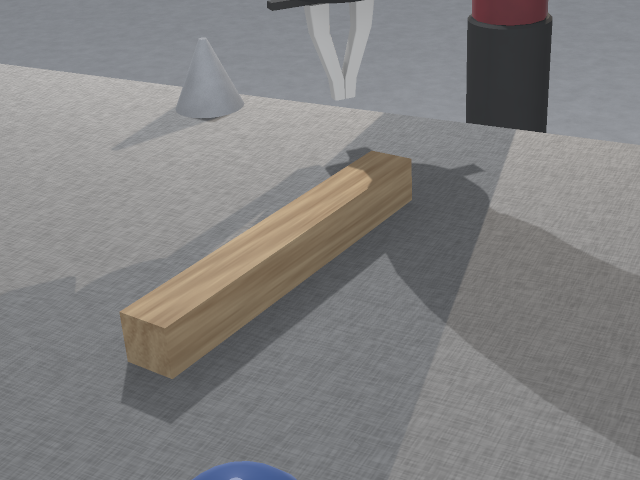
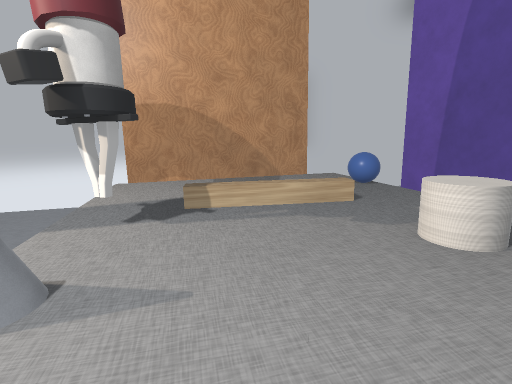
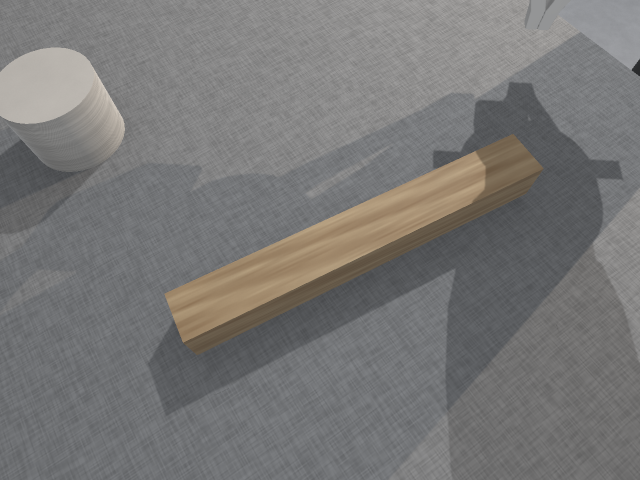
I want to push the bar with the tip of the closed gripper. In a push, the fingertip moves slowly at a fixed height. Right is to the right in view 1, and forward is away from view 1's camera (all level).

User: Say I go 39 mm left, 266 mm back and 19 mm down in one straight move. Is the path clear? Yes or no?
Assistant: No
